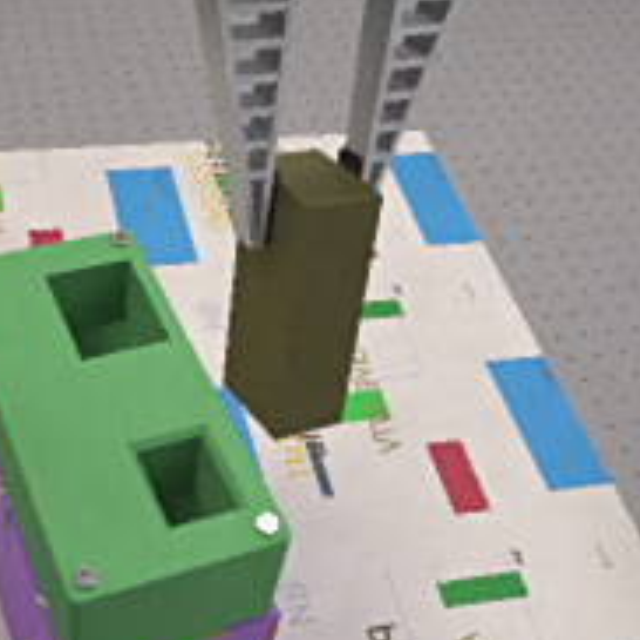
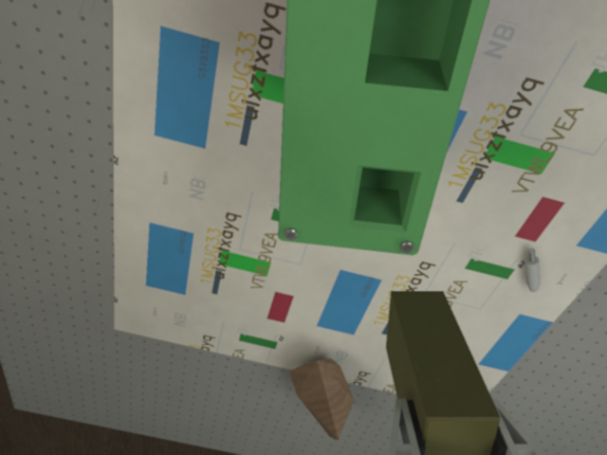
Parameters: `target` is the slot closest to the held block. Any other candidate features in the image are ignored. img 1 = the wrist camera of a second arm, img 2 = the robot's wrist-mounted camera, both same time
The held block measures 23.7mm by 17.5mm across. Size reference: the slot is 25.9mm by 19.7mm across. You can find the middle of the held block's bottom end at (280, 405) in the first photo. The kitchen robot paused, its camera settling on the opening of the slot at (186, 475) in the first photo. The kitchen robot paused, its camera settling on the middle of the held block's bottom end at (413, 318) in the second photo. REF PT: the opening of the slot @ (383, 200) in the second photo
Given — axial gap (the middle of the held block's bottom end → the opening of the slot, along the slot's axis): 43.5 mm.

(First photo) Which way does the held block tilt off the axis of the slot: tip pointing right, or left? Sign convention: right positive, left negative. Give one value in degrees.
+3
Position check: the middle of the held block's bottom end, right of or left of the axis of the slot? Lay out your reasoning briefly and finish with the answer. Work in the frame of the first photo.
Tip at (280, 405), slot at (186, 475)
Gap along the axis ≈ 43.5 mm
Pushed straight in, it lands at (255, 514)
Its miss has a component of 74.1 px right
Scale that way ≈ 3.83 px/mm
Offset = 74.1 / 3.83 = 19.3 mm
Answer: Right
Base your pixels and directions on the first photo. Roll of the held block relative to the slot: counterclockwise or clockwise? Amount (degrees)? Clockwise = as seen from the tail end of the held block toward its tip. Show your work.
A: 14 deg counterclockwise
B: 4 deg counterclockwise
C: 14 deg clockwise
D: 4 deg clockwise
Across its tip, its midline runs from (249, 412) to (310, 397)
Matched to the slot, that would run from (248, 411) to (312, 399)
So it's rolled about 4° counterclockwise
Answer: B
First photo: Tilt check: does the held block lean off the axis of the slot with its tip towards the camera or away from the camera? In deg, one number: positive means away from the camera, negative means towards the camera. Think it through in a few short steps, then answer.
If it were straight, the held block would be seen about 42° from end-on
It's seen about 56° from end-on
Its tail end leans 56 - 42 = 14° away from the camera, so its tip points towards the camera
Answer: -14
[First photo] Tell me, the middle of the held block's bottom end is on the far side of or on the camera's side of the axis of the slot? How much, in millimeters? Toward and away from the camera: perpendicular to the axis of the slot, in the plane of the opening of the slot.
8.4 mm to the camera's side
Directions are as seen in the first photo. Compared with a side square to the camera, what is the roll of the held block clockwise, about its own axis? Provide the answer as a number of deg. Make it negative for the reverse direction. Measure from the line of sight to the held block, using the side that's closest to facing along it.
-36
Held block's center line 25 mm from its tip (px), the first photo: (294, 308)
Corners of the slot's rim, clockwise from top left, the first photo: (135, 447), (202, 429), (240, 504), (169, 524)
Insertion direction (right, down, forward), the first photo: [-0.09, 0.62, 0.78]
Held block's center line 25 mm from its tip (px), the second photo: (429, 369)
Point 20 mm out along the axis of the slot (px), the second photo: (384, 233)
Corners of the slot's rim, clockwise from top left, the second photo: (362, 170), (415, 175), (401, 228), (353, 223)
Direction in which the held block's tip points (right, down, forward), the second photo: [0.00, -0.44, 0.90]
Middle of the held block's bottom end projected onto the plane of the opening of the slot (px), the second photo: (405, 237)
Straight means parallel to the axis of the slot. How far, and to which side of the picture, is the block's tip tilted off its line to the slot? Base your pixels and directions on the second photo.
8° to the left
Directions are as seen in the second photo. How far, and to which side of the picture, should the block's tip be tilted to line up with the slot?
8° to the right
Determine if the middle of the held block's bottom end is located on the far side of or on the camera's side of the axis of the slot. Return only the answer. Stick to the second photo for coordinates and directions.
Far side
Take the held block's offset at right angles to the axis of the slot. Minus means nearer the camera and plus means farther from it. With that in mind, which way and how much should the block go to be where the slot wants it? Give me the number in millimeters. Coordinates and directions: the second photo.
-19.5 mm
